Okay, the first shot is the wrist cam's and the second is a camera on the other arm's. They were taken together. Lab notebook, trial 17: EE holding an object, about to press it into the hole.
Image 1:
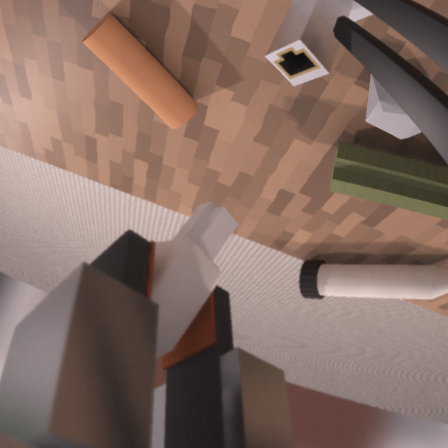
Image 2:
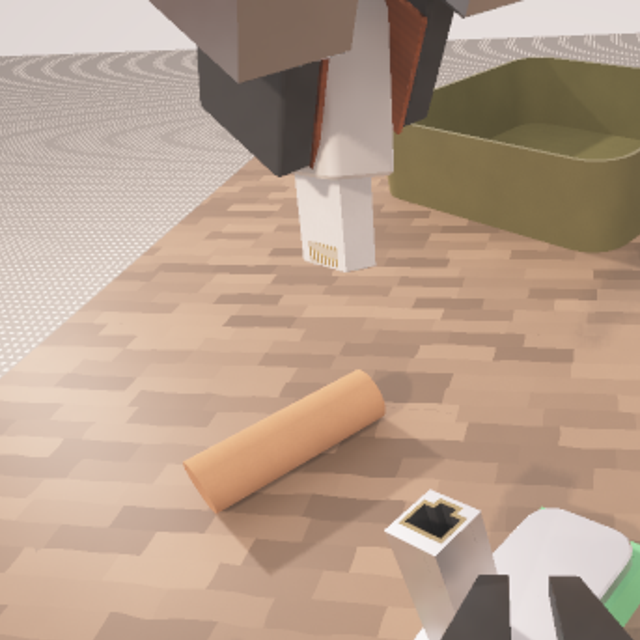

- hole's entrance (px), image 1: (296, 64)
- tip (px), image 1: (217, 217)
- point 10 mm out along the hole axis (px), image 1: (288, 84)
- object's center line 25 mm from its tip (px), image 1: (166, 287)
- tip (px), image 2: (339, 264)
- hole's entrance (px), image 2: (432, 520)
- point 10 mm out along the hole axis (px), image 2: (421, 488)
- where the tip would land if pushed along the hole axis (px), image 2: (424, 512)
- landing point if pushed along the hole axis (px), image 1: (287, 65)

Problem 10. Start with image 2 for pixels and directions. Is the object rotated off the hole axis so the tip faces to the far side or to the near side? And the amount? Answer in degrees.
near side, 4 deg

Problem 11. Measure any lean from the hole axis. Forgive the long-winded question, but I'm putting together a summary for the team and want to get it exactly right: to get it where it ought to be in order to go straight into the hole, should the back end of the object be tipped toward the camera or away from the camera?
Toward

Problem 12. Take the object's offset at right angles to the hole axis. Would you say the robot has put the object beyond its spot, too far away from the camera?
Yes

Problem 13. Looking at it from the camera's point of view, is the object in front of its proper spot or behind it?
behind

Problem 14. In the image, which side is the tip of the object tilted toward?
Left

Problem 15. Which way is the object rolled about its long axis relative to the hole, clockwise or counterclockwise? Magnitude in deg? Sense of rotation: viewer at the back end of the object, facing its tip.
0 deg
